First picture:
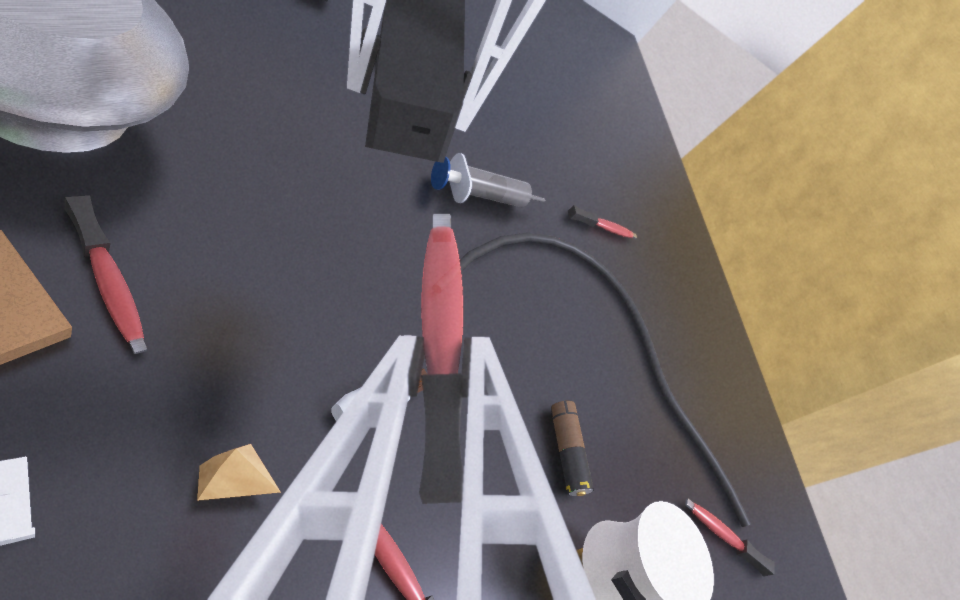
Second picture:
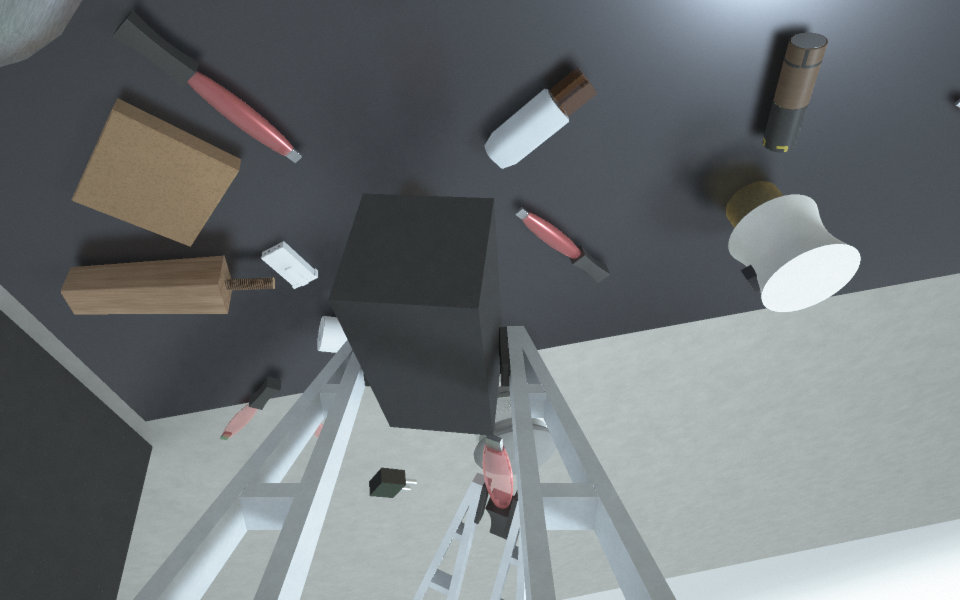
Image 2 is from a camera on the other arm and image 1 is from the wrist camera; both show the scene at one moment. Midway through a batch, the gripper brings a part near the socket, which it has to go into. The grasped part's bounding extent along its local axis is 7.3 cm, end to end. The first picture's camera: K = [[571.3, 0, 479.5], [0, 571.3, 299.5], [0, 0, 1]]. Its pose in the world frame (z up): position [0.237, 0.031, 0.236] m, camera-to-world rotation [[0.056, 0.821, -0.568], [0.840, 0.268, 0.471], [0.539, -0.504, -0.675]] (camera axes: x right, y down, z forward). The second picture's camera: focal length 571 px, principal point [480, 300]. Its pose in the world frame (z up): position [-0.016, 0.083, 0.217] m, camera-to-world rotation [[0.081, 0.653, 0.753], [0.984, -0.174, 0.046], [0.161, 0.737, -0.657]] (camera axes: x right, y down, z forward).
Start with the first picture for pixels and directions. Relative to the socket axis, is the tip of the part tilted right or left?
left
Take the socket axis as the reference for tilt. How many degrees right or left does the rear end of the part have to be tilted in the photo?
2° left.
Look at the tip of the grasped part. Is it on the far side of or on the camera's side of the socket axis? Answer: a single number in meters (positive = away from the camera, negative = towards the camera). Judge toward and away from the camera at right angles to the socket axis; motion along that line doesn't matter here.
0.0023
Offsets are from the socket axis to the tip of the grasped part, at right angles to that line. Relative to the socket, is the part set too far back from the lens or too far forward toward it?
Too far back from the lens, 2.3 mm.
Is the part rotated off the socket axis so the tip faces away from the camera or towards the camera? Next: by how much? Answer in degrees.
5° away
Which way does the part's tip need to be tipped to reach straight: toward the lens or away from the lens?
Toward the lens, by 5°.
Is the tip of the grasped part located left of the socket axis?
no
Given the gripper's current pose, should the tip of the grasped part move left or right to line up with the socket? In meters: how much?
0.0069 m left
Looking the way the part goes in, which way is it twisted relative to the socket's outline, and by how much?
Counterclockwise, 16°
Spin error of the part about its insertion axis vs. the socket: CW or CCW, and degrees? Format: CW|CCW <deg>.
CCW 16
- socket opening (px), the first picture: [420, 130]
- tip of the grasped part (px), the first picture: [441, 216]
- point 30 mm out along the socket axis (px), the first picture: [415, 213]
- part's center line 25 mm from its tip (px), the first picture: [442, 293]
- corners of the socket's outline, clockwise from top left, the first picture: [412, 125], [430, 128], [429, 134], [411, 131]
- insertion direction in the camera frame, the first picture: [0.00, -0.87, 0.50]
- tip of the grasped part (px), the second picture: [493, 437]
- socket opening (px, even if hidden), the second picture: [458, 394]
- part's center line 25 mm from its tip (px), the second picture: [497, 474]
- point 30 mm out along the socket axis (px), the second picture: [468, 441]
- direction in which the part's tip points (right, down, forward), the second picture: [-0.07, -0.65, -0.76]
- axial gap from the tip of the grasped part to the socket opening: 0.0286 m
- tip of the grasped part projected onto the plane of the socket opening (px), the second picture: [488, 393]
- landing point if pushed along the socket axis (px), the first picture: [444, 137]
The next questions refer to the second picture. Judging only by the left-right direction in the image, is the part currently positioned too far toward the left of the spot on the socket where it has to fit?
No
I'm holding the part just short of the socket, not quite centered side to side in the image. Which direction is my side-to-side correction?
Leftward.
